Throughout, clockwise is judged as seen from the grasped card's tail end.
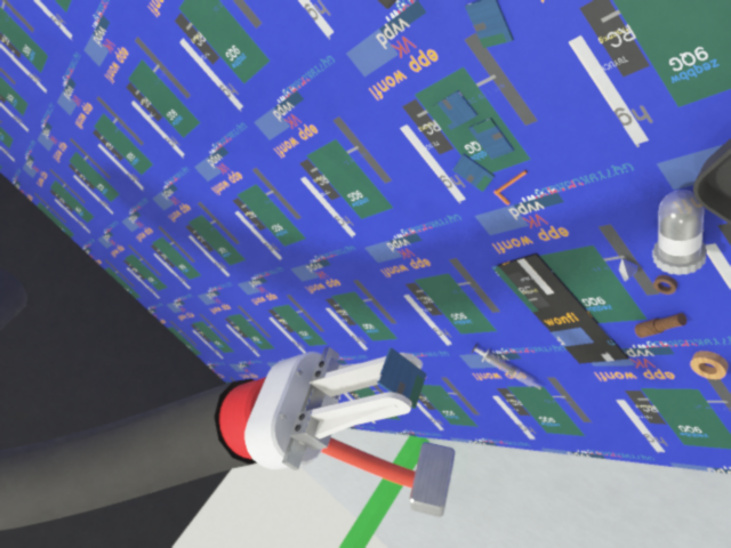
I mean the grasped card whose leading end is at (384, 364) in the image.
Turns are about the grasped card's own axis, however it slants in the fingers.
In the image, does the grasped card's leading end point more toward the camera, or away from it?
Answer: toward

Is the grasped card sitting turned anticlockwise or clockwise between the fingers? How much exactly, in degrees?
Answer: anticlockwise, 4 degrees

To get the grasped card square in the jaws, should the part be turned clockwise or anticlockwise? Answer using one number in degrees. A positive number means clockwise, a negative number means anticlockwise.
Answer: +4
